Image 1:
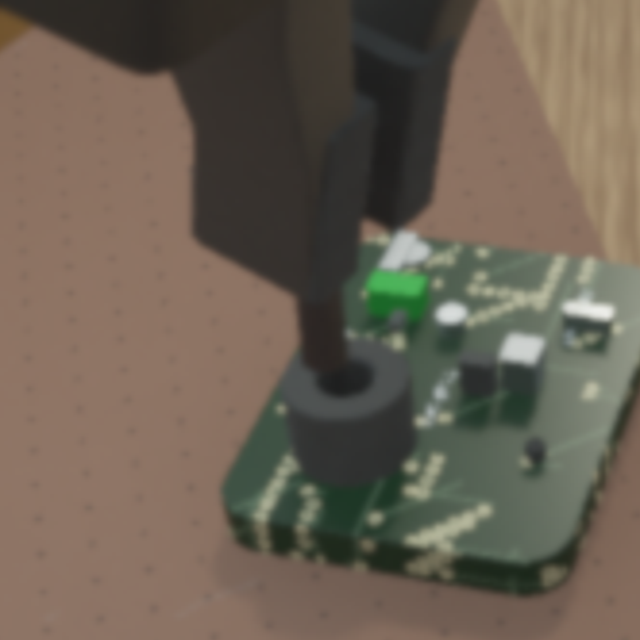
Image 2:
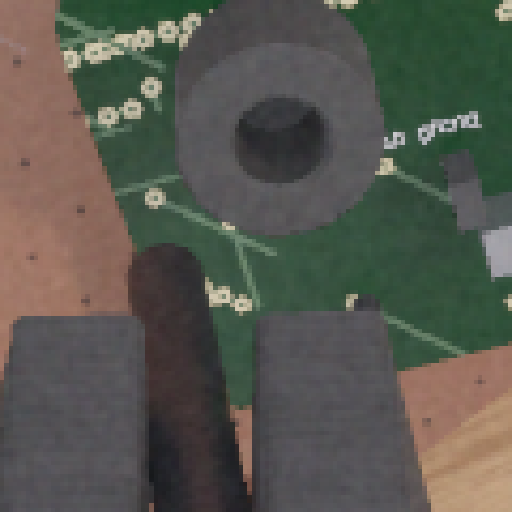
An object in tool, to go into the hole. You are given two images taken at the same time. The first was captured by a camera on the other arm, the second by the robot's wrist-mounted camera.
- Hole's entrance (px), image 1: (345, 376)
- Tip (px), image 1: (325, 358)
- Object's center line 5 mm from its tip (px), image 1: (322, 329)
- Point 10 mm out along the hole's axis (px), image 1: (338, 324)
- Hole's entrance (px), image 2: (280, 145)
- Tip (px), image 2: (165, 278)
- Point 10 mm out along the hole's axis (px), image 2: (285, 195)
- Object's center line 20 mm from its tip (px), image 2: (185, 402)
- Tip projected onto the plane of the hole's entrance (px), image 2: (166, 204)
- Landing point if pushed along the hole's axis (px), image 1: (335, 430)
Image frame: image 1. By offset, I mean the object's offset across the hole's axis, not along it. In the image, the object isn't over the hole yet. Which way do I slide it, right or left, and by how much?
Right, 2.5 mm
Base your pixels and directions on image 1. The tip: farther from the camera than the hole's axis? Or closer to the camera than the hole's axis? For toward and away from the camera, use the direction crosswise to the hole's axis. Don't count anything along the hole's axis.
Closer
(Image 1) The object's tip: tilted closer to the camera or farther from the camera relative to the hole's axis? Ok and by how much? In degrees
4.7° closer
